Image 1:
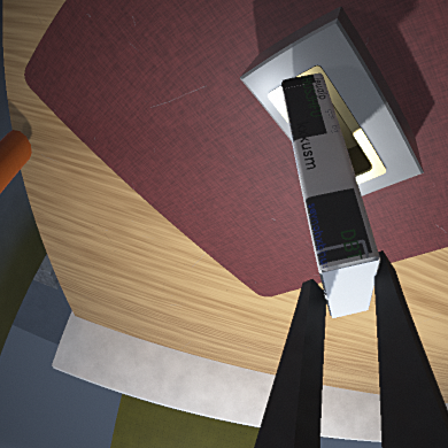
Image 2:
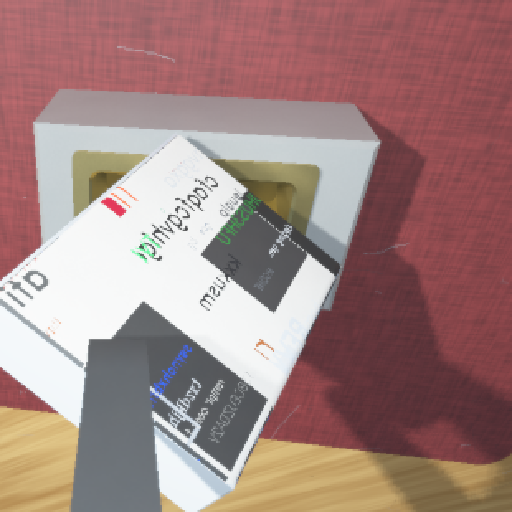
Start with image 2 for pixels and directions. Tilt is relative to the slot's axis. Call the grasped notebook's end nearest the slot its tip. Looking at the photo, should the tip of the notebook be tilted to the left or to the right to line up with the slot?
To the left.
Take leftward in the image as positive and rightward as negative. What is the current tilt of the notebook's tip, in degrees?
-21.9°
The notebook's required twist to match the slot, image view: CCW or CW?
CCW
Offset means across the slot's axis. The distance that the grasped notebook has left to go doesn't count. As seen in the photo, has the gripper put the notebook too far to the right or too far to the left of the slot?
It has put it too far to the right.
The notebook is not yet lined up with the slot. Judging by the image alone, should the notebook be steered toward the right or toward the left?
Toward the left
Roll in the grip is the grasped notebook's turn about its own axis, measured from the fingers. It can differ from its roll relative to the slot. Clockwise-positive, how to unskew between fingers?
-26.4°
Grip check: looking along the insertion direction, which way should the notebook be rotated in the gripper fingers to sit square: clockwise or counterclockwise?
Counterclockwise
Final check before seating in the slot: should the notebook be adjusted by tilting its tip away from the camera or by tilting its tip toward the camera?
It should be adjusted by tilting its tip 2.2° away from the camera.
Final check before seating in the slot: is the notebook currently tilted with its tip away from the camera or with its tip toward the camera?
It is tilted with its tip 2.2° toward the camera.
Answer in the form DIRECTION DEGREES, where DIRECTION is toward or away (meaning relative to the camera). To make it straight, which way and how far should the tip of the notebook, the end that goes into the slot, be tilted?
away 2.2
